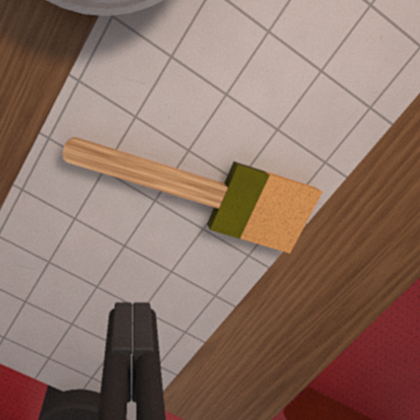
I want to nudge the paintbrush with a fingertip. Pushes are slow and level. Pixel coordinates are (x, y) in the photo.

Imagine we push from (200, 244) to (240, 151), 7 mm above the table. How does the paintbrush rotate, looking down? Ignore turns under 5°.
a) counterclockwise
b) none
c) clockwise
a
